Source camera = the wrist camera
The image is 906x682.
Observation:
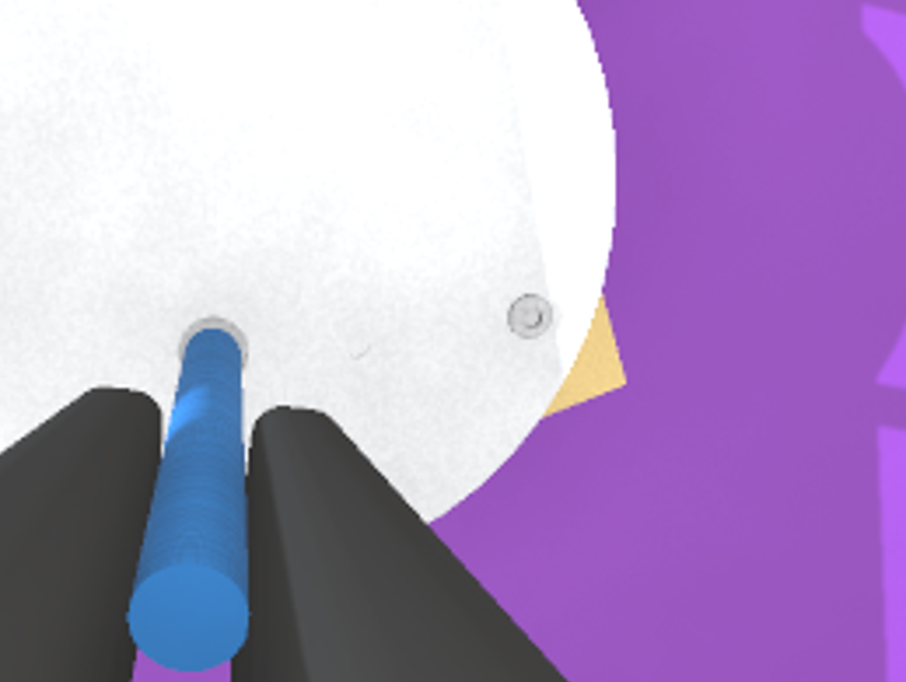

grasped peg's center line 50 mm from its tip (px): (199, 505)
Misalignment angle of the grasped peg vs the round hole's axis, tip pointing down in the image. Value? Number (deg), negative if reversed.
0
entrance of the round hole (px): (213, 353)
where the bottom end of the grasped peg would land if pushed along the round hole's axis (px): (213, 350)
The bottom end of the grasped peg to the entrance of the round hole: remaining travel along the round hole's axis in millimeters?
Can't tell exactly from nearly end-on: about 0 to 9 mm. A look from the side would settle it.
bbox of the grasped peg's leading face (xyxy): [184, 328, 241, 384]
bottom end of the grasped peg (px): (212, 356)
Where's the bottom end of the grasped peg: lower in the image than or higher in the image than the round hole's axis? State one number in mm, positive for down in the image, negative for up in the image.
-0.4
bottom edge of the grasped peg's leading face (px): (213, 384)
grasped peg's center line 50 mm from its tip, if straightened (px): (196, 505)
